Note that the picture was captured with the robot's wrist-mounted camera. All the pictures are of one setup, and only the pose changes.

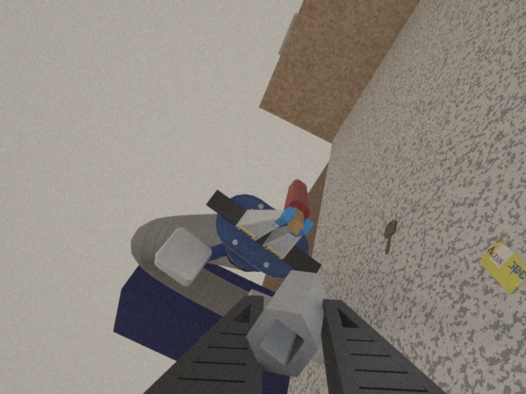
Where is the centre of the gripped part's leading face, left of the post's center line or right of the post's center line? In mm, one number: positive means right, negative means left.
2.9
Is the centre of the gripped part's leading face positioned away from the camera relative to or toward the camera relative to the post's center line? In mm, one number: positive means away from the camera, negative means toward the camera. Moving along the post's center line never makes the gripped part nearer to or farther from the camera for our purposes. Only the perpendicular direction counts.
-0.3
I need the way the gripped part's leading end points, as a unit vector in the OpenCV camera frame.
[0.24, -0.01, 0.97]

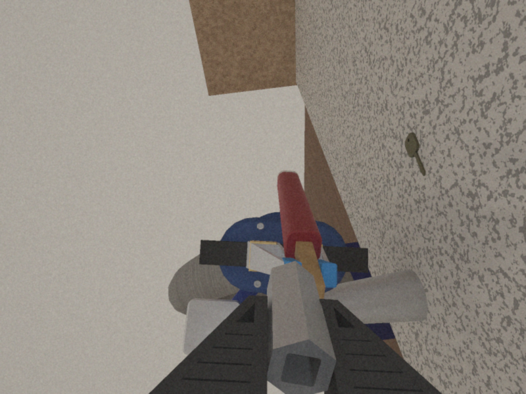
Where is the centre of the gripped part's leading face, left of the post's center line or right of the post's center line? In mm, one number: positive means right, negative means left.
-6.4
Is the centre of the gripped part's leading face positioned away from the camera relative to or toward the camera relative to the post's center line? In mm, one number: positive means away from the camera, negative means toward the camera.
-5.9
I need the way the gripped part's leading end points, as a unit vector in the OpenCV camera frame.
[0.02, -0.25, 0.97]

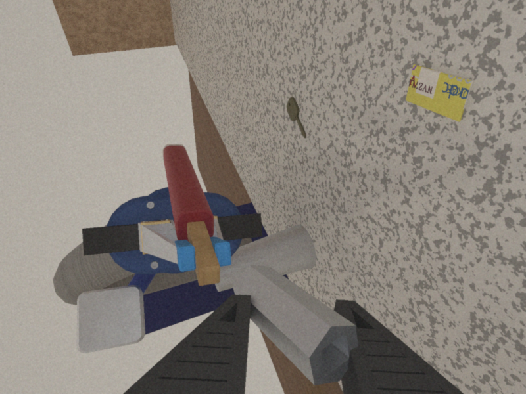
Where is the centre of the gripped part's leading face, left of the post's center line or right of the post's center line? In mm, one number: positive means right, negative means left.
10.9
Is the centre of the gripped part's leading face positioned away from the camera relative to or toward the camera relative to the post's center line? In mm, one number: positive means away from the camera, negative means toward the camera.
3.3
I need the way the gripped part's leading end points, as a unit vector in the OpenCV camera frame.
[-0.51, -0.19, 0.84]
